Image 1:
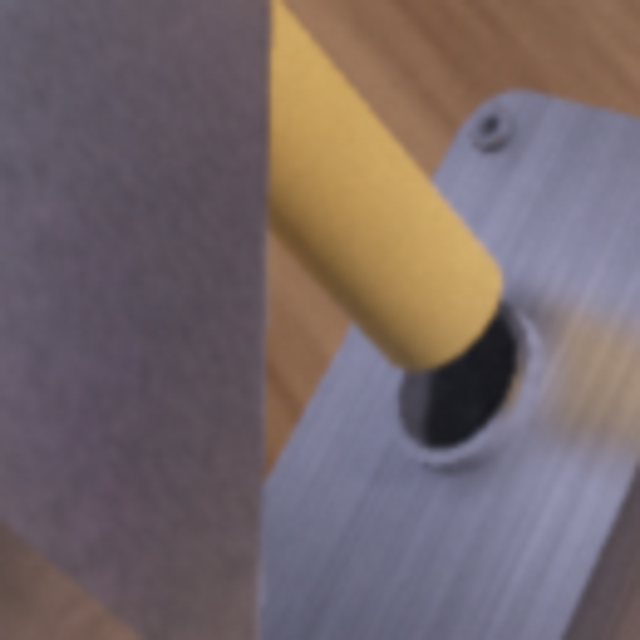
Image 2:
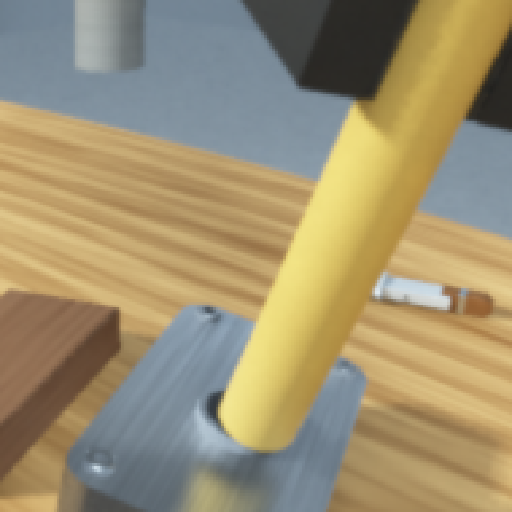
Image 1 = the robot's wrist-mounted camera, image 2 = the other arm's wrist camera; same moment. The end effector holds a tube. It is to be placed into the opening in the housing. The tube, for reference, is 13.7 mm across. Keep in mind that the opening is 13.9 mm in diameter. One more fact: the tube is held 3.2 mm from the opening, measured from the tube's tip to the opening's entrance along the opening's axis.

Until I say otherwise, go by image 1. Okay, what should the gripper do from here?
Swing the tube's tail end 10° toward the bottom of the picture and 7° toward the viewer, pivoting on its tip. Move the tube 4.3 mm toward the bottom of the picture and 3.9 mm toward the viewer. Then push it straight in.
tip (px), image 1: x=441, y=309
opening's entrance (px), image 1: x=457, y=377
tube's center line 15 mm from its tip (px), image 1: x=359, y=215
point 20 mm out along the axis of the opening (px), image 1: x=333, y=292
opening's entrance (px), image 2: x=243, y=413
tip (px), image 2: x=258, y=419
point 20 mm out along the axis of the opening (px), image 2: x=277, y=318
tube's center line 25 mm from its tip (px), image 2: x=310, y=314
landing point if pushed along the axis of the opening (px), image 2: x=252, y=434
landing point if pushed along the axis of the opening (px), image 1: x=459, y=322
